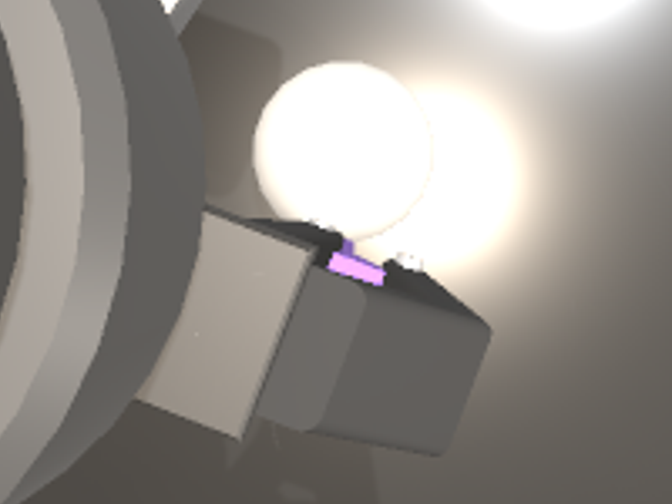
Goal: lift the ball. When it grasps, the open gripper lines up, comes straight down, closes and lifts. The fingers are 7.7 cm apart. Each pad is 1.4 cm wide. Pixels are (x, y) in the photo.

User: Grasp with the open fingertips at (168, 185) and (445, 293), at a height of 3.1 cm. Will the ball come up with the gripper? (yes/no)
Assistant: no
